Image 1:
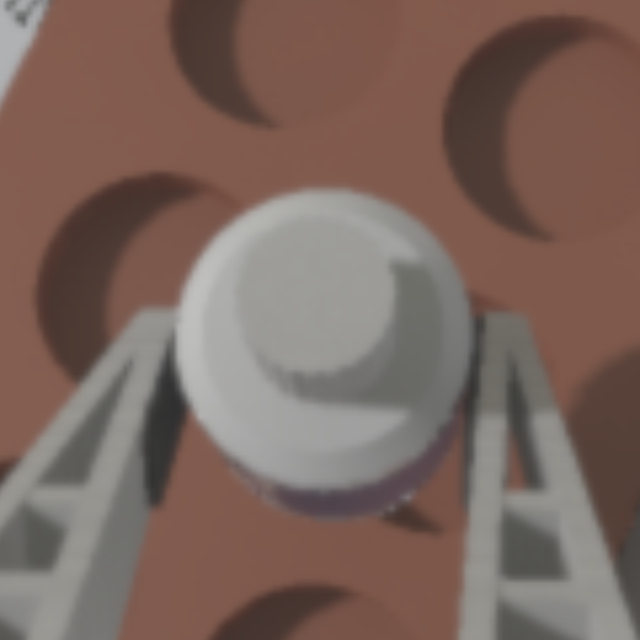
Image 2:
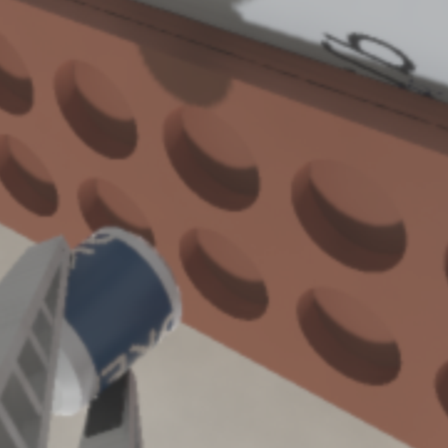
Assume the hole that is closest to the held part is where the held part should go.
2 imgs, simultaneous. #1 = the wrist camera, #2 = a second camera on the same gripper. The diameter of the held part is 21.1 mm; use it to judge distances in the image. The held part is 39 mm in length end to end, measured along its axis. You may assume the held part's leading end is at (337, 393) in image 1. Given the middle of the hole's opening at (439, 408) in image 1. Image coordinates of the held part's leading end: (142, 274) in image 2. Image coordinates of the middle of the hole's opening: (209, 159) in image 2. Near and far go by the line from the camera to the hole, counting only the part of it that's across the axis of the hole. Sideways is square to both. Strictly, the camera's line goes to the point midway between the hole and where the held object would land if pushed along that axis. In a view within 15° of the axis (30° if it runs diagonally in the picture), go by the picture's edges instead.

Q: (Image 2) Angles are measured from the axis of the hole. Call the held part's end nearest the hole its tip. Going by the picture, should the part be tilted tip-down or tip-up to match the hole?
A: tip-up
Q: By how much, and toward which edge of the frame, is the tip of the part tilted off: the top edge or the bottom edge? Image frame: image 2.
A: 3° toward the bottom edge
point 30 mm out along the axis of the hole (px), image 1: (420, 345)
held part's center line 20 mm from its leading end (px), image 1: (327, 348)
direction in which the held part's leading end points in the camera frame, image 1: [-0.04, 0.30, 0.95]
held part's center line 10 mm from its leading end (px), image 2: (101, 306)
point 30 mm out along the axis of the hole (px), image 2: (99, 252)
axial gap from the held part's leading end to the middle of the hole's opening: 26.3 mm
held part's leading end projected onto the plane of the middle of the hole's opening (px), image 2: (236, 191)
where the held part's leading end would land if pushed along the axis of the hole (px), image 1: (364, 443)
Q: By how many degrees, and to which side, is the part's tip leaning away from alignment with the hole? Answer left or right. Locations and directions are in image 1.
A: 3 degrees, left
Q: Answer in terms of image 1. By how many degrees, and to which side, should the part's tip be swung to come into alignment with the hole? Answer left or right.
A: 3 degrees, right
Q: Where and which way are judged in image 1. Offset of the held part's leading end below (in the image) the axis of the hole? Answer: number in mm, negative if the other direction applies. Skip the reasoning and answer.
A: 3.2
